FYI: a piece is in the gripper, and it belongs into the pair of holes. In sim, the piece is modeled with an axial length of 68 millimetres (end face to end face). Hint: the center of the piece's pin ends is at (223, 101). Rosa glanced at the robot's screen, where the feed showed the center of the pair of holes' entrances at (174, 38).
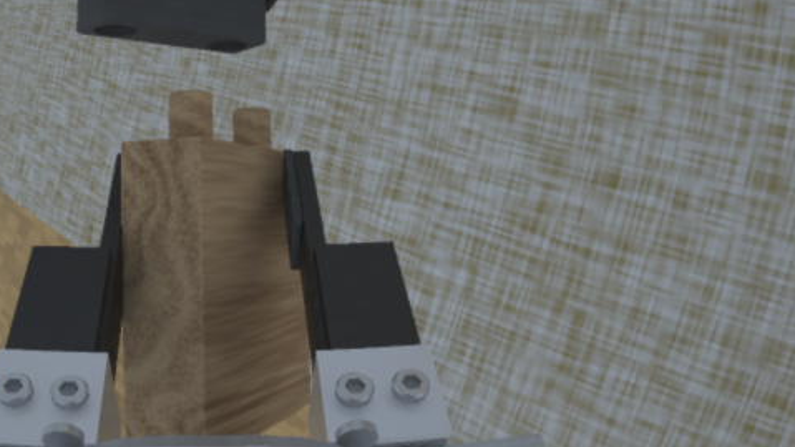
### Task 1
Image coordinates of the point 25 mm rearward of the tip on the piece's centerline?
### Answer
(224, 222)

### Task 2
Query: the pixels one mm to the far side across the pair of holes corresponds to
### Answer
1.2

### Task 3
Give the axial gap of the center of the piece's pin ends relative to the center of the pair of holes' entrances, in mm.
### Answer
12.3

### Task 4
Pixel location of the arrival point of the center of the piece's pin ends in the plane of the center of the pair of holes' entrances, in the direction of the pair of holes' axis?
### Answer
(222, 43)

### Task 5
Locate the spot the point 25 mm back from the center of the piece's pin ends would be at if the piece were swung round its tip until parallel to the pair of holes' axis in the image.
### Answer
(224, 222)

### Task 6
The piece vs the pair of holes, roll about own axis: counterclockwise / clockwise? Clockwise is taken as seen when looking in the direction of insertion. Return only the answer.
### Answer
Clockwise

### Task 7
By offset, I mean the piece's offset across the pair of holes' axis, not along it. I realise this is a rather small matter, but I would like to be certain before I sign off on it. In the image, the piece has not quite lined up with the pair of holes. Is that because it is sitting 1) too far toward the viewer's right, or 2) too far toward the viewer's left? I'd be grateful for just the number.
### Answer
1

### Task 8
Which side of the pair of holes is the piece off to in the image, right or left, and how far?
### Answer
Right, 10.0 mm

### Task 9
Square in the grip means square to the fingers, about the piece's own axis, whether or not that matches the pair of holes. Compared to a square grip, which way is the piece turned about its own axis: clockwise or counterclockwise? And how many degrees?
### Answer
29° counterclockwise

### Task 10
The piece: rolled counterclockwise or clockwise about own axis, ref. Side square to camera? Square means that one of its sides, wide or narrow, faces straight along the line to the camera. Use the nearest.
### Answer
Counterclockwise
